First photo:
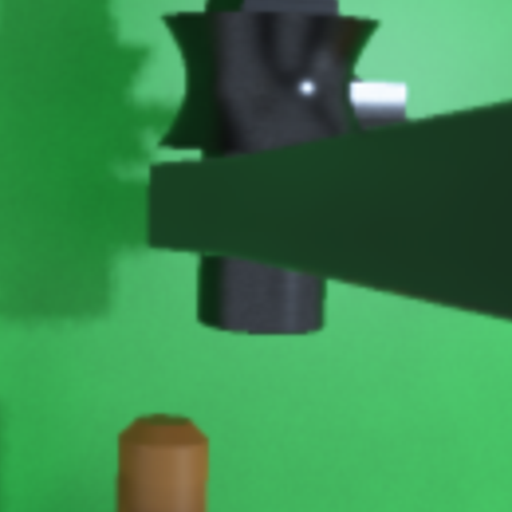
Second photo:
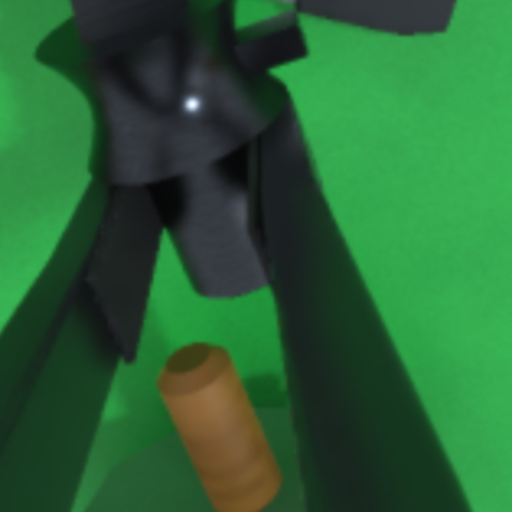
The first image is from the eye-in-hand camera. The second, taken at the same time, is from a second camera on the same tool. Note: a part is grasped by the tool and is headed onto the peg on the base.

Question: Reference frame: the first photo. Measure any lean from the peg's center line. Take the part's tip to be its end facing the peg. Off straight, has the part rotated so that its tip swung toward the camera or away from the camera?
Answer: Away from the camera
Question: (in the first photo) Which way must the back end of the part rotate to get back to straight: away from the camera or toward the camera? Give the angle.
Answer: Away from the camera, 2°
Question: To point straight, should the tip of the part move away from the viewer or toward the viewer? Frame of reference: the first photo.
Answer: toward
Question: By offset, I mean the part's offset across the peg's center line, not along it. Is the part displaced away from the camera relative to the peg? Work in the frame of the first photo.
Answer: Yes
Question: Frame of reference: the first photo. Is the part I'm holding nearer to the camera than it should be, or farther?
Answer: It's farther than it should be.
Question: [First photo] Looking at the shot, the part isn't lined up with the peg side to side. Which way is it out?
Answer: Right
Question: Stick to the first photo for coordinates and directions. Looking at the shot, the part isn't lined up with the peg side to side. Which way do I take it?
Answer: Left
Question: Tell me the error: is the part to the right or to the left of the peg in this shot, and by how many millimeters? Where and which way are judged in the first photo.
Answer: To the right, 11.3 millimeters
